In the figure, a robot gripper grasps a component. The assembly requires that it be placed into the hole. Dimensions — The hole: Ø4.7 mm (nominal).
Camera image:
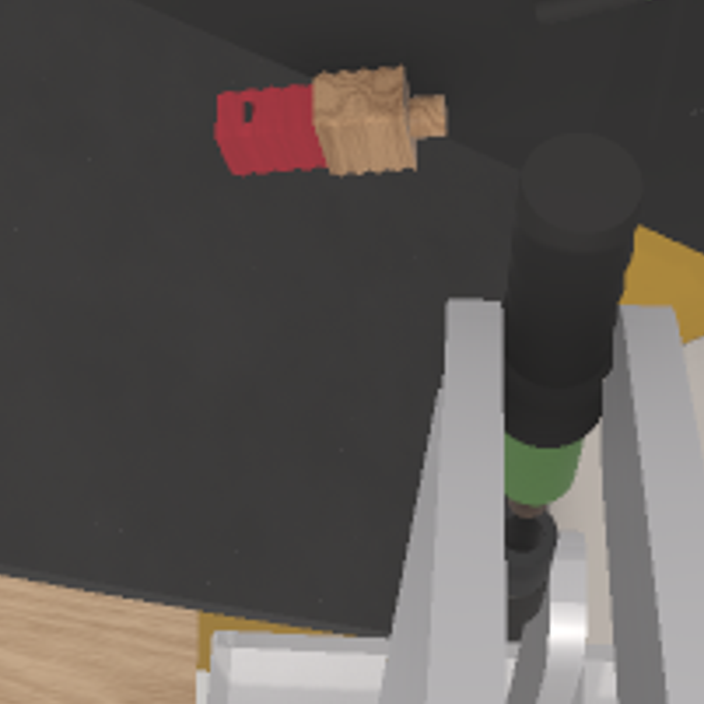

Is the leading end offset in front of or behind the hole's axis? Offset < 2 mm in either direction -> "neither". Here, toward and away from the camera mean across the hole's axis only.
neither

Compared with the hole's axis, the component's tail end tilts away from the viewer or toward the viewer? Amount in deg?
0 degrees
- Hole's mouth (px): [522, 532]
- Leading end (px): [527, 500]
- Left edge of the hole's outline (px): [502, 529]
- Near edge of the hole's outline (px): [519, 551]
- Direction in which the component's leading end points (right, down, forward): [-0.01, 0.50, 0.87]
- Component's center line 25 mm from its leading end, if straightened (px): [544, 400]
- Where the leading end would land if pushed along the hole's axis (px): [522, 531]
